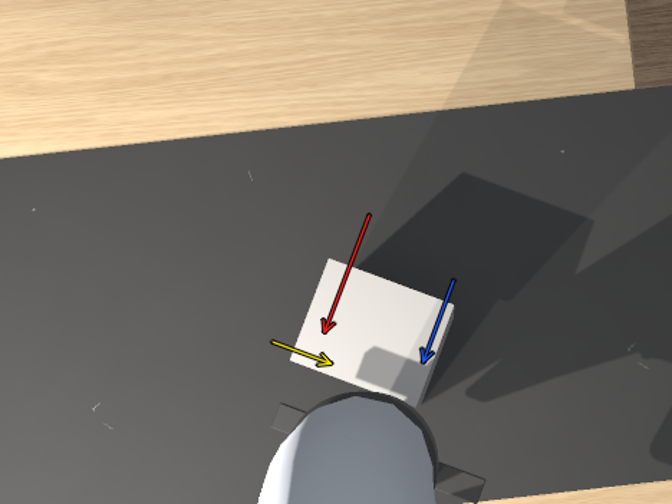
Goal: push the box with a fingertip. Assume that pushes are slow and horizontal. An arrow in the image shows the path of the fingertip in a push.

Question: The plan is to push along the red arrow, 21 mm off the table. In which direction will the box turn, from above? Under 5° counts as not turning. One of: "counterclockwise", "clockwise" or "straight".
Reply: counterclockwise
